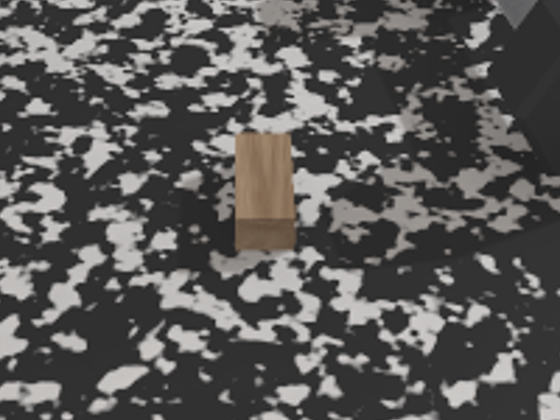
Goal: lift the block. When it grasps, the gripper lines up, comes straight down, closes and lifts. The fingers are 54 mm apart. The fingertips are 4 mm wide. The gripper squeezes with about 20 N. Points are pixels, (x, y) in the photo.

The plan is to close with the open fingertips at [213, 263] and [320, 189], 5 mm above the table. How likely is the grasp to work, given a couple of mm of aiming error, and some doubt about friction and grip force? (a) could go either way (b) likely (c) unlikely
c
